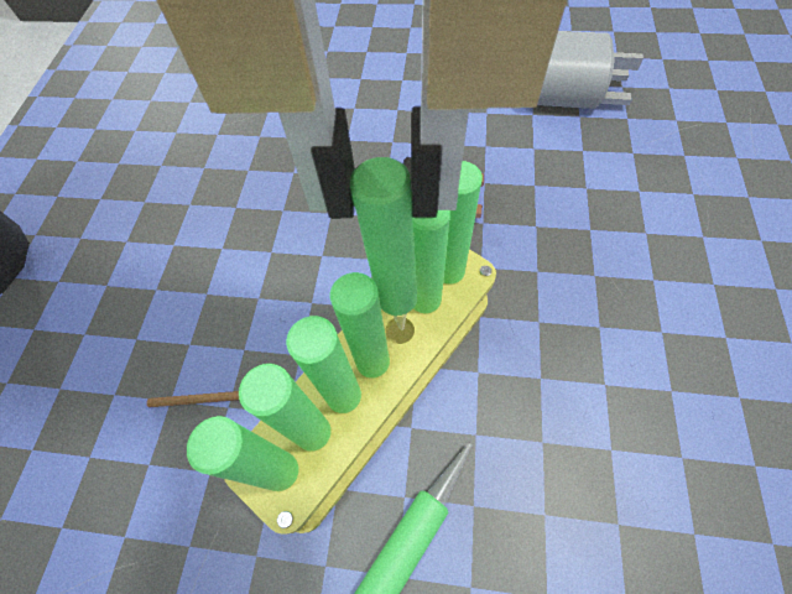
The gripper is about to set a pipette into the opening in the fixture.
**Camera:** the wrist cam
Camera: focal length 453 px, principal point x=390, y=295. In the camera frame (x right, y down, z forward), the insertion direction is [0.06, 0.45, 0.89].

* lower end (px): x=401, y=328
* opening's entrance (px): x=400, y=330
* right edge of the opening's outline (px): x=414, y=328
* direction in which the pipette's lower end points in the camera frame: [0.08, 0.45, 0.89]
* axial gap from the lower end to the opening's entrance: 9 mm
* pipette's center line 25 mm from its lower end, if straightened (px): x=399, y=300
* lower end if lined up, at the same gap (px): x=399, y=321
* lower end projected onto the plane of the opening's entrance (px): x=402, y=336

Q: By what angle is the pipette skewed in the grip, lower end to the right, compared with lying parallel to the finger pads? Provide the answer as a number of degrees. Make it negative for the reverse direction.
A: +2

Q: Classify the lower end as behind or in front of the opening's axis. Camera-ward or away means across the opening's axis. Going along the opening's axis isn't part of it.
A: in front

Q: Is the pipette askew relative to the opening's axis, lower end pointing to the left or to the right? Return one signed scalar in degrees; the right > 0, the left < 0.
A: +1
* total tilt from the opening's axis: 1°
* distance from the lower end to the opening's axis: 3 mm
